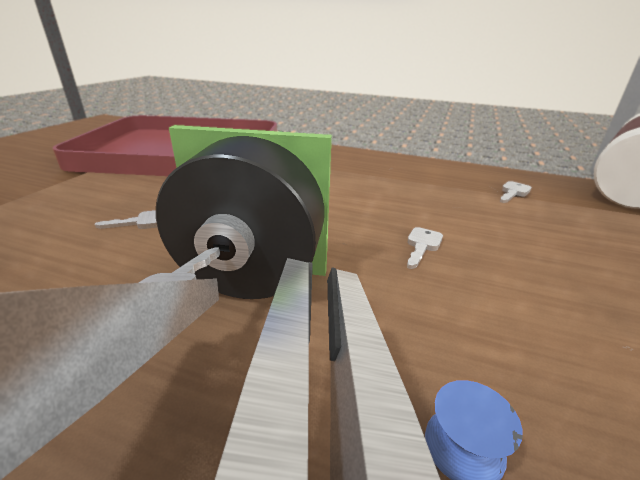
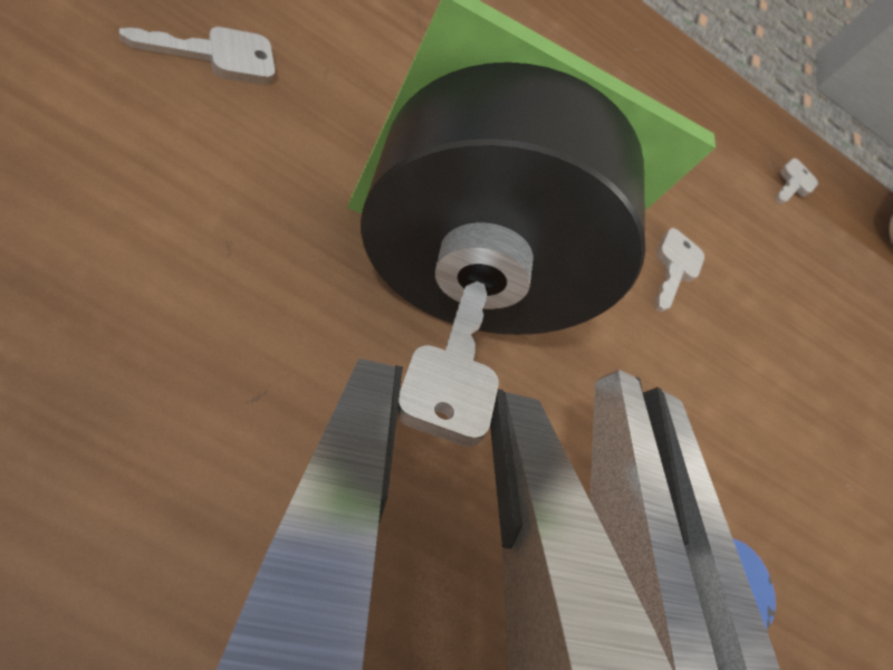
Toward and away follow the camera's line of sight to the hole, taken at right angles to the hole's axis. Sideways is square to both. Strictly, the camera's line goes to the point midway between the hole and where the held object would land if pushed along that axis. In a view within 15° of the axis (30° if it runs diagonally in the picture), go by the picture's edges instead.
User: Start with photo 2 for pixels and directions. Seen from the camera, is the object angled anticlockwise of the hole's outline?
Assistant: Yes

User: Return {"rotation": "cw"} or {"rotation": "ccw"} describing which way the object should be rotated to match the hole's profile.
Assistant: {"rotation": "cw"}

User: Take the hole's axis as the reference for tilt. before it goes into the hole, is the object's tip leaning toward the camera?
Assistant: no

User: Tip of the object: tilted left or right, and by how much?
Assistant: Right by 3.9°

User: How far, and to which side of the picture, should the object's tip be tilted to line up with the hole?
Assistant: 3.9° to the left

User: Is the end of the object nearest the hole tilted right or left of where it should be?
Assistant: right
